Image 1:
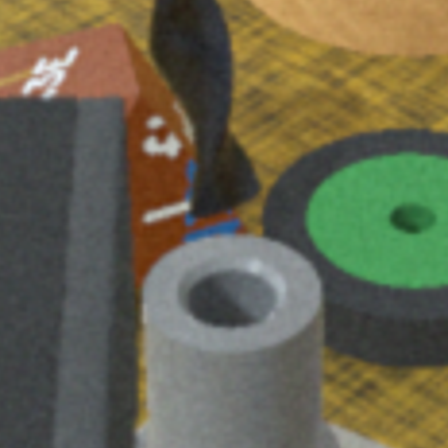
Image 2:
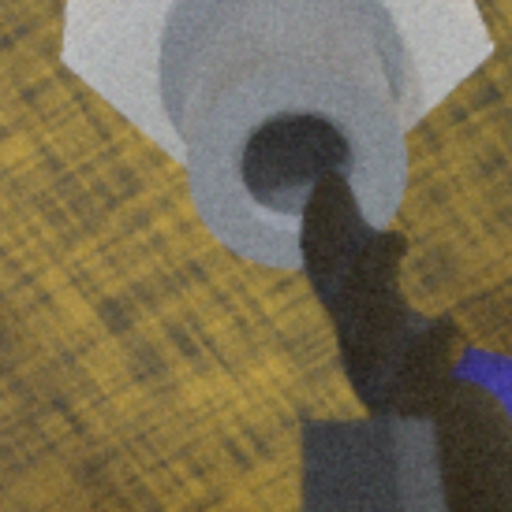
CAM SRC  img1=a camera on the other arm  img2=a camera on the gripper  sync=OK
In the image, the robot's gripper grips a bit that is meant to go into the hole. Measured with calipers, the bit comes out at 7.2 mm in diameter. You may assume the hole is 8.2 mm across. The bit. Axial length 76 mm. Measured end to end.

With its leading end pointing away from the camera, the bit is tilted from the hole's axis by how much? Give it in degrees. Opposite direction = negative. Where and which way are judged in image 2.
9
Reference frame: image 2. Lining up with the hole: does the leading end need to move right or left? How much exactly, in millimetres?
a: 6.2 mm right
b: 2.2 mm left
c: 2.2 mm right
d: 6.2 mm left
b
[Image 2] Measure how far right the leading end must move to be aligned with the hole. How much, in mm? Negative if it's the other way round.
-2.2
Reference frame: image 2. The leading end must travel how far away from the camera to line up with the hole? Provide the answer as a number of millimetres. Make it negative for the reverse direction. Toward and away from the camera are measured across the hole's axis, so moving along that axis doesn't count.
-0.5
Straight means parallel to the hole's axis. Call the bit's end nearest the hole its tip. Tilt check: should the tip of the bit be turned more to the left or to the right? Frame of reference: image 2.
right
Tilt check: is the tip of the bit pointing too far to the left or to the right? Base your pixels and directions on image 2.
left
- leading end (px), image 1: (225, 200)
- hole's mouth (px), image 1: (231, 291)
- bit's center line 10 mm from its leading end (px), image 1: (204, 107)
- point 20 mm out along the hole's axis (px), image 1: (227, 105)
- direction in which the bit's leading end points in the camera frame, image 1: [0.19, 0.90, 0.40]
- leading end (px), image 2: (338, 218)
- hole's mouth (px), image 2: (298, 170)
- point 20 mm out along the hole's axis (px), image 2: (318, 294)
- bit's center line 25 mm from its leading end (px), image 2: (394, 334)
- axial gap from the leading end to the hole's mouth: 8.3 mm
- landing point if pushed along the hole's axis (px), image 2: (329, 170)
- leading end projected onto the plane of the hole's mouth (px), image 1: (227, 275)
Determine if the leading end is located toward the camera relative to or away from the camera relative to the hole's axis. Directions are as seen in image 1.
away
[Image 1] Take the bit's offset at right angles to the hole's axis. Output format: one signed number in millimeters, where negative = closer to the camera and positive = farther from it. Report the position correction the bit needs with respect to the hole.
-2.2
